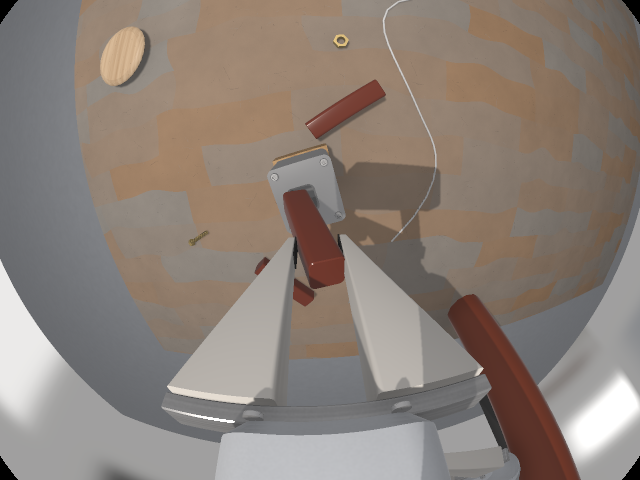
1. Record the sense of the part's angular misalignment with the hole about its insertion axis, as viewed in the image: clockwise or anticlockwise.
clockwise
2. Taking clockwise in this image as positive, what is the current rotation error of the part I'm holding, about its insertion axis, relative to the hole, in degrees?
+13°
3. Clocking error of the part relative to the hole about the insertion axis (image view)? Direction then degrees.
CW 13 deg
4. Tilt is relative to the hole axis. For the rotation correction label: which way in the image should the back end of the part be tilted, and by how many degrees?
Left, 16°
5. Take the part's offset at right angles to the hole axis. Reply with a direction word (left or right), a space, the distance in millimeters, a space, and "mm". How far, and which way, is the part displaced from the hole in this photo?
left 5.3 mm
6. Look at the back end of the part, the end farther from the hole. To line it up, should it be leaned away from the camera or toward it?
Toward it
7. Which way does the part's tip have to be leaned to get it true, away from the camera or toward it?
Away
